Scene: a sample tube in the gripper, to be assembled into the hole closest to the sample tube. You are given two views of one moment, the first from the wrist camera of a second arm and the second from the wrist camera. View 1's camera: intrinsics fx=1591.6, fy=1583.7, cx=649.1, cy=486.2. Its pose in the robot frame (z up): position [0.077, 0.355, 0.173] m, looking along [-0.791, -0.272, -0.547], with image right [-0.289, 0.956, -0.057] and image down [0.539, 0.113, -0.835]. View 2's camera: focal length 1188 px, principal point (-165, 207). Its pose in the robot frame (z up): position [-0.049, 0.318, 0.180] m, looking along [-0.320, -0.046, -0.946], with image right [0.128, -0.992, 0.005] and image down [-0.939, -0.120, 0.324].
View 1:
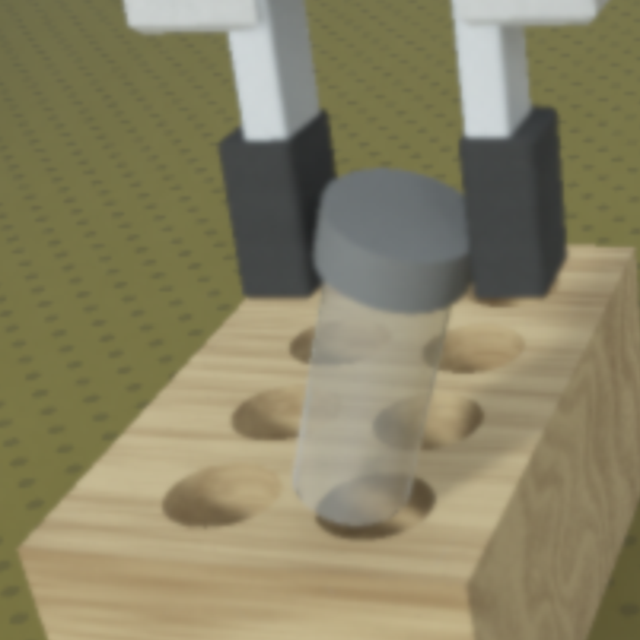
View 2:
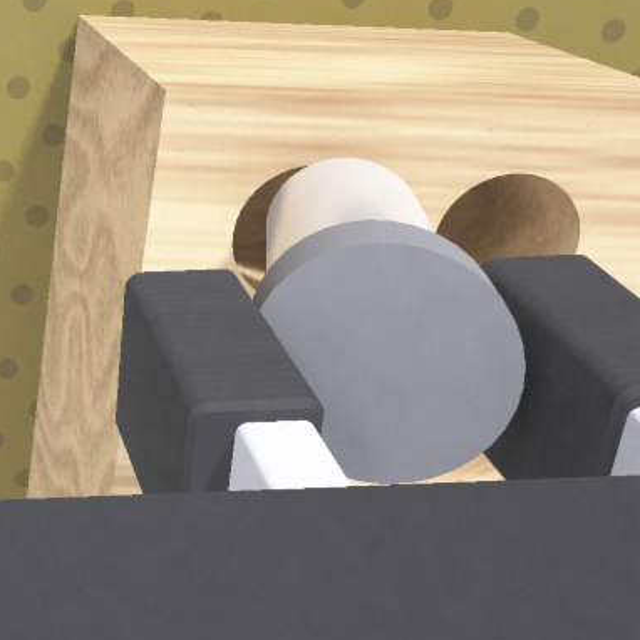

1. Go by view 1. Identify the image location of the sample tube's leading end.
(350, 488)

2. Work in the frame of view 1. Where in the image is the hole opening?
(375, 505)

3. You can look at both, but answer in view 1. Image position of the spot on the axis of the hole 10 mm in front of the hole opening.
(364, 446)

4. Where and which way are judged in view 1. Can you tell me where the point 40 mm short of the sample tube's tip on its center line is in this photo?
(395, 257)

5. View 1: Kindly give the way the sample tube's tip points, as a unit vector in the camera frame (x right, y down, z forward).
[-0.26, 0.72, 0.65]

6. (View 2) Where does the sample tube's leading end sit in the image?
(342, 227)

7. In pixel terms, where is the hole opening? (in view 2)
(306, 235)

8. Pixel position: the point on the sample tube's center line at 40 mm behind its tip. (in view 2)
(373, 339)

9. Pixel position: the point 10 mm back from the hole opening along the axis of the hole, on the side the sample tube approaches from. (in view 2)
(340, 267)

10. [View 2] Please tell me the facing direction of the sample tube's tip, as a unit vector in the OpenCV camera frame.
[0.33, -0.21, 0.92]

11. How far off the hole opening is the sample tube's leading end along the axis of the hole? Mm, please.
4.7 mm

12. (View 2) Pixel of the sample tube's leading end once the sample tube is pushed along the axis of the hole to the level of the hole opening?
(326, 213)

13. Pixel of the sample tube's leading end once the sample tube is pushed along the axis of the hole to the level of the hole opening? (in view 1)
(356, 515)

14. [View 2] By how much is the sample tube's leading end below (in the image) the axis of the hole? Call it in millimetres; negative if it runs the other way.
-2.8

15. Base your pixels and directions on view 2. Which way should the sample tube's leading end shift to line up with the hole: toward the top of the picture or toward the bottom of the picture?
down

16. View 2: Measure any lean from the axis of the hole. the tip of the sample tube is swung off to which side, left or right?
right

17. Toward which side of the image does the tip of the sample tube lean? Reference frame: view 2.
Right

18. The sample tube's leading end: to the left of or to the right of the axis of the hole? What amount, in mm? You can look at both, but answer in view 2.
right, 2.0 mm

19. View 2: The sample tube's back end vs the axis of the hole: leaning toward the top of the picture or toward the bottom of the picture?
up

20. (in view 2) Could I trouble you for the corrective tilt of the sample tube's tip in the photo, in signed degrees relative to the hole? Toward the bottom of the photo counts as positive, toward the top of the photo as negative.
-5°
